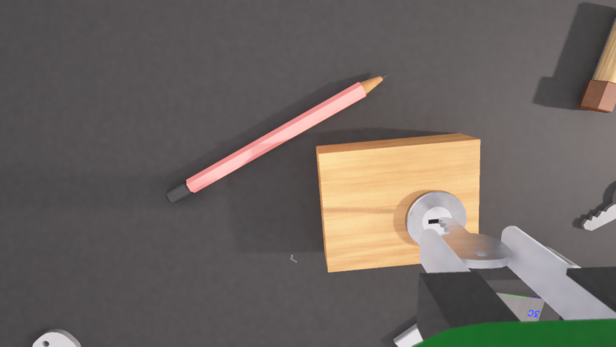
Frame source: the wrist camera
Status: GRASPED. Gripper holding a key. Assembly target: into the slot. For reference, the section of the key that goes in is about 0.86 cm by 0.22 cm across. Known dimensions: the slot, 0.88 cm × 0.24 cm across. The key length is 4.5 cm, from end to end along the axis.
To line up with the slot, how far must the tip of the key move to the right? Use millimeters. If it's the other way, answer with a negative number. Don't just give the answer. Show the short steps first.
Tip at [443, 219], slot at [437, 221]
Gap along the axis ≈ 6.5 mm
Pushed straight in, it lands at [438, 214]
Its miss has a component of 0.5 px to the right
Scale that way ≈ 2.04 px/mm
Offset = 0.5 / 2.04 = 0.2 mm
So: -0.2

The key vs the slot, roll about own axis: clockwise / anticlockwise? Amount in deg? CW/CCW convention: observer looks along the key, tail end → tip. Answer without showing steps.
Clockwise, 3°

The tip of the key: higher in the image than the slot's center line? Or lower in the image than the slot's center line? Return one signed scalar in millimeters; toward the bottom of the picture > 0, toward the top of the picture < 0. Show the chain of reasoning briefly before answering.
Tip at [443, 219], slot at [437, 221]
Gap along the axis ≈ 6.5 mm
Pushed straight in, it lands at [438, 214]
Its miss has a component of 6.5 px toward the top of the picture
Scale that way ≈ 1.96 px/mm
Offset = 6.5 / 1.96 = 3.3 mm
So: -3.3

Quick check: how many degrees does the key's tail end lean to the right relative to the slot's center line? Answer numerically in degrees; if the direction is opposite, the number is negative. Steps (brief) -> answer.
Tip at [443, 219]
30 mm back along its center line: [469, 246]
If it were straight, that would be at [472, 245]
The difference has a component of 2.9 px to the left
At about 2.53 px/mm, that's 2.9 / 2.53 = 1.1 mm
Its tail end leans asin(1.1 / 30) = 2° that way, so its tip points to the right
So: -2

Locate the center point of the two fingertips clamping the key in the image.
[467, 244]

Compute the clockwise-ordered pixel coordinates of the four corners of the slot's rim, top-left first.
[428, 219], [446, 217], [446, 222], [428, 224]
